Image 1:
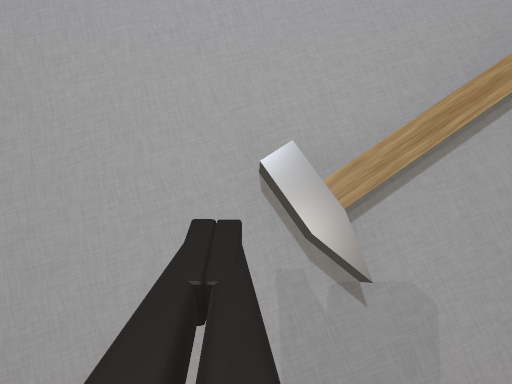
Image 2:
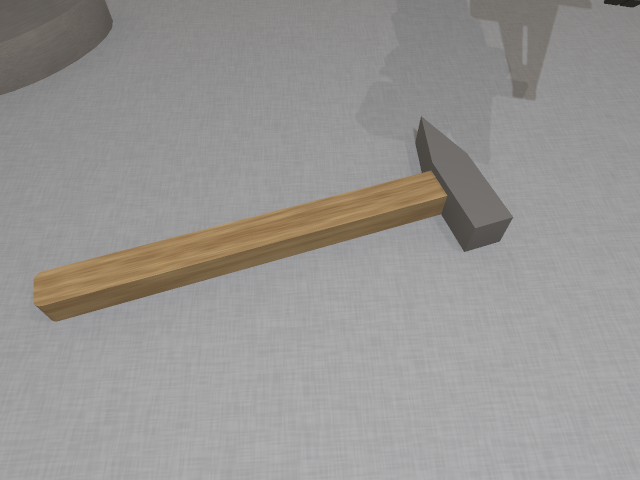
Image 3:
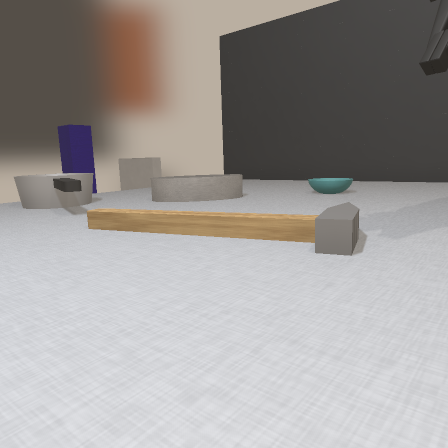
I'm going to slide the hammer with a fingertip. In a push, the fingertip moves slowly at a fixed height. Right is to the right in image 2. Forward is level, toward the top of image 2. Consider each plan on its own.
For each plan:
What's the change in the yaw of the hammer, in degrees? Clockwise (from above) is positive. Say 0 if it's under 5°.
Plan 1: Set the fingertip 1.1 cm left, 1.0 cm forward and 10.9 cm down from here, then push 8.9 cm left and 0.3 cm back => -35
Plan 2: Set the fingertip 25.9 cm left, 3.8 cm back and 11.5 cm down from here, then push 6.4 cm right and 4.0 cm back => -14
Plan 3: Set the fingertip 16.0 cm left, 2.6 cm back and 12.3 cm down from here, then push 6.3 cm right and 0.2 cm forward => -15
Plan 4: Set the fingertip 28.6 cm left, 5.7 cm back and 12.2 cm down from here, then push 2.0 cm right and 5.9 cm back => -12
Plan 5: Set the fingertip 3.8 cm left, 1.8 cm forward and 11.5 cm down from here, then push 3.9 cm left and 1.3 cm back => -25
